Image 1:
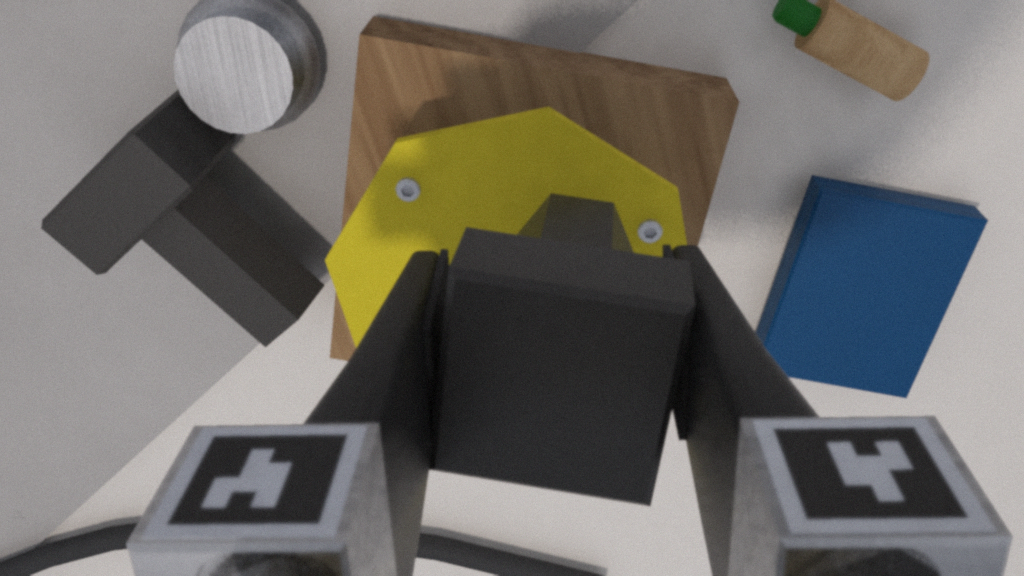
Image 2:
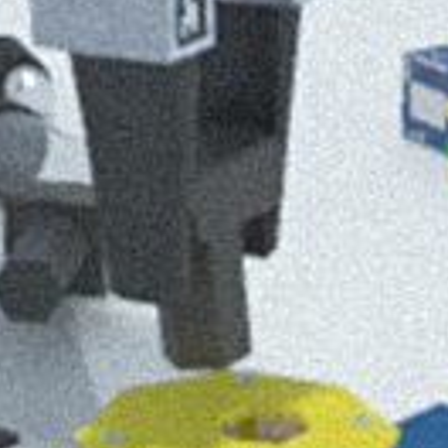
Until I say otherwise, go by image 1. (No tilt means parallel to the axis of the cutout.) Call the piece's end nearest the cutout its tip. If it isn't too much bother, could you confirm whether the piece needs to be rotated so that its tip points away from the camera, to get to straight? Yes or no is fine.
No

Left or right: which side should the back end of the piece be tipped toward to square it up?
Right

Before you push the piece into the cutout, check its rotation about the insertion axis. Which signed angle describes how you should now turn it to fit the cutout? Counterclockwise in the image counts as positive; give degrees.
-3°

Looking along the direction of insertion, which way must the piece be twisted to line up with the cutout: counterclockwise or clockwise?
clockwise

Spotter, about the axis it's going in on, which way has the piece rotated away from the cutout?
Counterclockwise

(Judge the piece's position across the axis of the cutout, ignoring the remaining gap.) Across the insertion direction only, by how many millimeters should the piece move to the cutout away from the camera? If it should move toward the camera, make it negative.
+17.2 mm

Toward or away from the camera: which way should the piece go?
Away from the camera

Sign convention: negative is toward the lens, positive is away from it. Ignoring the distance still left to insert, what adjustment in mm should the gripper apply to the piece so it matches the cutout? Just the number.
17.2

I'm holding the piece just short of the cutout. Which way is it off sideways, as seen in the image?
Right.
